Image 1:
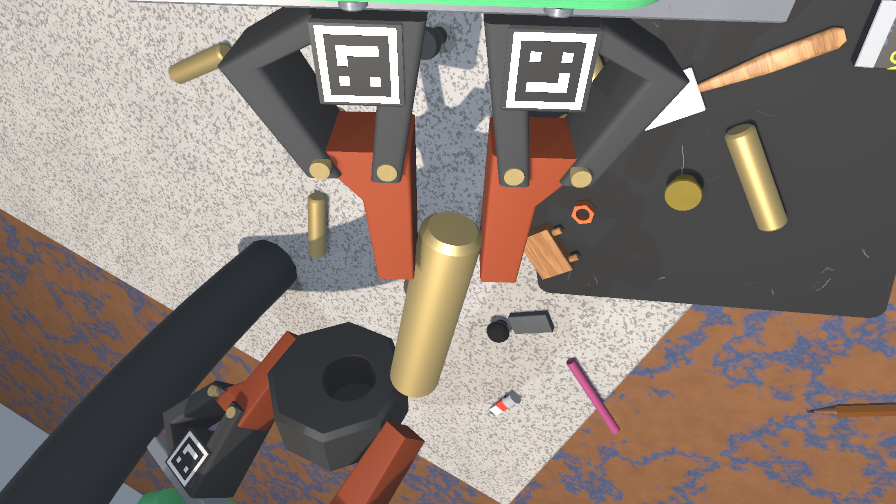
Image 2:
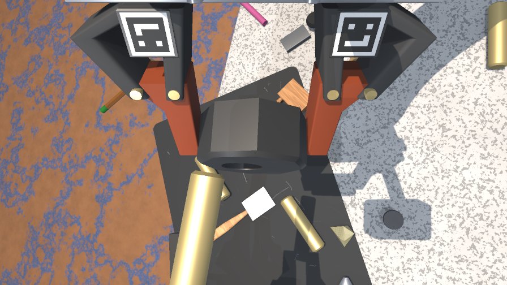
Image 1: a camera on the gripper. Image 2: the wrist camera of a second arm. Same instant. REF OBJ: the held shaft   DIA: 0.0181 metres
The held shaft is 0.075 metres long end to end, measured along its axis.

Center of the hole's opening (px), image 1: (349, 377)
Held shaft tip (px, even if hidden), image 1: (413, 378)
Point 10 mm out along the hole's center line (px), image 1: (346, 361)
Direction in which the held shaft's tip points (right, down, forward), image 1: [-0.19, 0.71, 0.68]
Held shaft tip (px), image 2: (208, 172)
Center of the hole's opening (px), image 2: (242, 166)
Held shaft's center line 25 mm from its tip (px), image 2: (199, 219)
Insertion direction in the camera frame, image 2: [0.05, -0.97, 0.24]
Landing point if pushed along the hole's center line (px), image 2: (208, 170)
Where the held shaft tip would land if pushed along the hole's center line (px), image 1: (413, 380)
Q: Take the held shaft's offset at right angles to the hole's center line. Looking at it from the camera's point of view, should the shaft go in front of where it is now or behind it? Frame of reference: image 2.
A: front
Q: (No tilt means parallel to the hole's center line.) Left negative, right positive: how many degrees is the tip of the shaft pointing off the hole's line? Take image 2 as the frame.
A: 6°
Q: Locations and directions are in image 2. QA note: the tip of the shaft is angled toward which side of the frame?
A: Right
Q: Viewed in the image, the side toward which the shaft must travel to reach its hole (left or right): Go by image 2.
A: Right
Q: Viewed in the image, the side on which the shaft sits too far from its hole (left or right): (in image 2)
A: Left
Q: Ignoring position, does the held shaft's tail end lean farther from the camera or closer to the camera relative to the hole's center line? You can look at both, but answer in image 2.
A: Farther
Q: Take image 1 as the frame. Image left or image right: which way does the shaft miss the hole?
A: Image right
